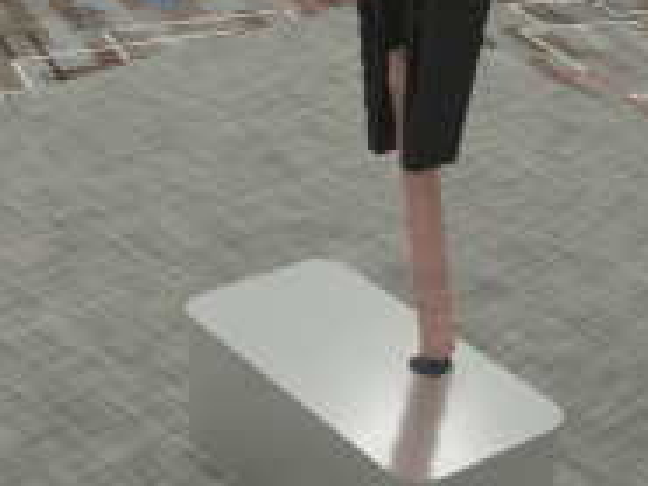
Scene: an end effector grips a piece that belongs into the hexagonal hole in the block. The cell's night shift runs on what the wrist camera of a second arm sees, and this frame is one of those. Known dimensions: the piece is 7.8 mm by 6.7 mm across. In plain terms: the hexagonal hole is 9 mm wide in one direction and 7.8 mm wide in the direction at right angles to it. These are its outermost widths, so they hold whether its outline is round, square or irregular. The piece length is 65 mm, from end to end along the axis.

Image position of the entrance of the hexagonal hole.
(430, 364)
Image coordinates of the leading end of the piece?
(438, 349)
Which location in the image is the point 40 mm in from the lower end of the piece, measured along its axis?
(420, 175)
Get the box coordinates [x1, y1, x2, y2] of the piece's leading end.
[420, 338, 455, 360]
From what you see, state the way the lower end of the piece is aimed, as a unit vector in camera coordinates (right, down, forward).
[0.08, 0.74, 0.66]
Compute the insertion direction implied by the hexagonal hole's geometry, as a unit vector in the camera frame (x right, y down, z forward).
[-0.07, 0.80, 0.59]
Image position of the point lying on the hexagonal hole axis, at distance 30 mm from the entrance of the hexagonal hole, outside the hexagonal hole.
(440, 228)
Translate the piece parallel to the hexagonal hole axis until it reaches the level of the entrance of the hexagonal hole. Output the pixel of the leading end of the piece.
(437, 353)
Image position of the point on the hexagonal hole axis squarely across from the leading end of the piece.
(431, 360)
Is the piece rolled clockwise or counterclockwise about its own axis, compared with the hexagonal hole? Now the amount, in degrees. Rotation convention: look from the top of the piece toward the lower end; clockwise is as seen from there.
Hard to tell from this view: somewhere between 16.0 degrees clockwise and 24.0 degrees counterclockwise. I'd look again from closer, or from another side.
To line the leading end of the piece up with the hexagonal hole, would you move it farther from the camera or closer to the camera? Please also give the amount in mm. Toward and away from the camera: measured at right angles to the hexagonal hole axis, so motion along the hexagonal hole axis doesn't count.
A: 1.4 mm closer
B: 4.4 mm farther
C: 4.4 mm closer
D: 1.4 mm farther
C
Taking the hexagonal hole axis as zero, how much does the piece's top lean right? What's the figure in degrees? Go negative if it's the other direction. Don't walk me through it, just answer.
-8.2
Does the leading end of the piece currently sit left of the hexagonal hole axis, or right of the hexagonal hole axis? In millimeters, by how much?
Right, 1.2 mm
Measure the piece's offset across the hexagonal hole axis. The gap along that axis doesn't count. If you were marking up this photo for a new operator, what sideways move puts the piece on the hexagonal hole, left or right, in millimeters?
Left, 1.2 mm
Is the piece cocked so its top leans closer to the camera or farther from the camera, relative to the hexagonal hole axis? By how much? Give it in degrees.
Closer, 5.5 degrees
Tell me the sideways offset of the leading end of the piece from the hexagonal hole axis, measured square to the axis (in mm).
4.6 mm
